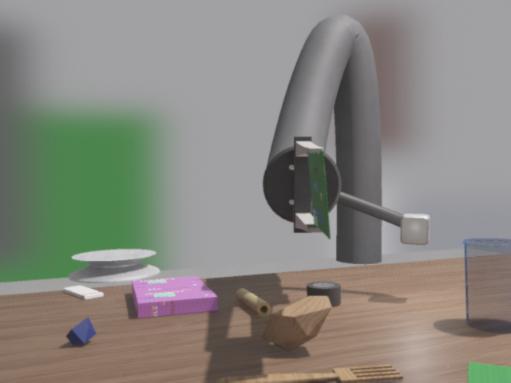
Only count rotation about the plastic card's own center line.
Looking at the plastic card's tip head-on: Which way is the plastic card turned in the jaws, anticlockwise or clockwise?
anticlockwise

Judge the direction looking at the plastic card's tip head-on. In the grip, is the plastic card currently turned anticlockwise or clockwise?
anticlockwise

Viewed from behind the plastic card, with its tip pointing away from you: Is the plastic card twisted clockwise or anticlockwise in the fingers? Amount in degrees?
5° clockwise
